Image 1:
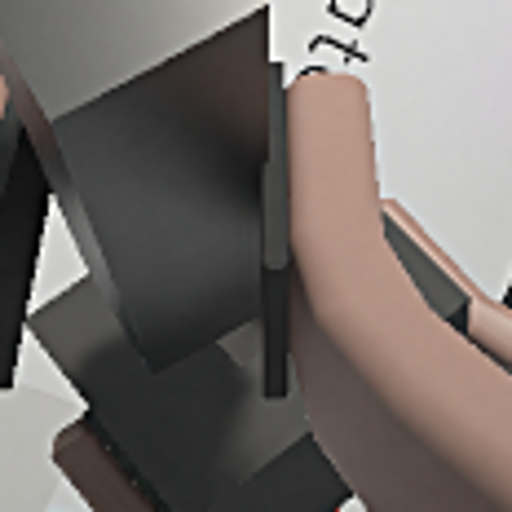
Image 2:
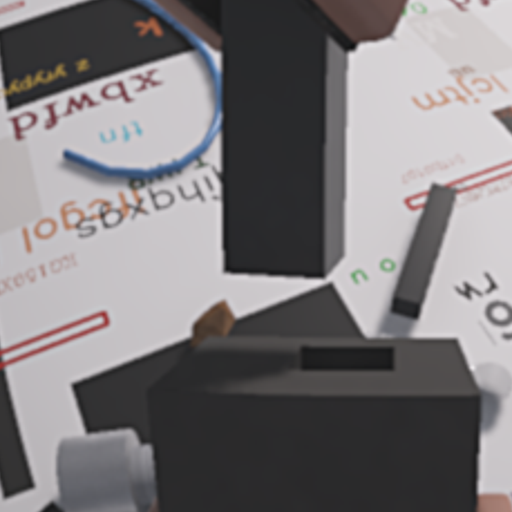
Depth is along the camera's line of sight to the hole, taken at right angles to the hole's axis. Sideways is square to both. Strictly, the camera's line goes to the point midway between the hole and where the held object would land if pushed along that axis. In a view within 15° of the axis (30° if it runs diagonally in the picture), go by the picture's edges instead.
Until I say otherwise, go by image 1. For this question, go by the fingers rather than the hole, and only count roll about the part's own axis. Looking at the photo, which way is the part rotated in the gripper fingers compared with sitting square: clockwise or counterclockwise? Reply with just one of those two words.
counterclockwise
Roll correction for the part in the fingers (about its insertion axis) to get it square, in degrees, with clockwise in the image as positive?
32°
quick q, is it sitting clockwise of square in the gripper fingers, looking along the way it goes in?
no
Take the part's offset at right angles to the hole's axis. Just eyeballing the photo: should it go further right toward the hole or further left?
It should go further right.
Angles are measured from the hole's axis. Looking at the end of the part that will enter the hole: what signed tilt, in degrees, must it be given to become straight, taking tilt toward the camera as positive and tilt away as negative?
6°
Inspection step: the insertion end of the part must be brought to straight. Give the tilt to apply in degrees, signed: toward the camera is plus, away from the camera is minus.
6°
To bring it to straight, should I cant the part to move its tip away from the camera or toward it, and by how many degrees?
Tip toward the camera, 6°
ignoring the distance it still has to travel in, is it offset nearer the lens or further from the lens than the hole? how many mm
nearer the lens, 1.9 mm
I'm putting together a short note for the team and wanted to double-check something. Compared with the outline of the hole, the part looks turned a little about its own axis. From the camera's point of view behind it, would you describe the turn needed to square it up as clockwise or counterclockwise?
Counterclockwise
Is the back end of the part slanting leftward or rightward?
It slants rightward.
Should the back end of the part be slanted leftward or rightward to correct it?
It should be slanted leftward.
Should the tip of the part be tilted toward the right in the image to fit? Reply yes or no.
yes
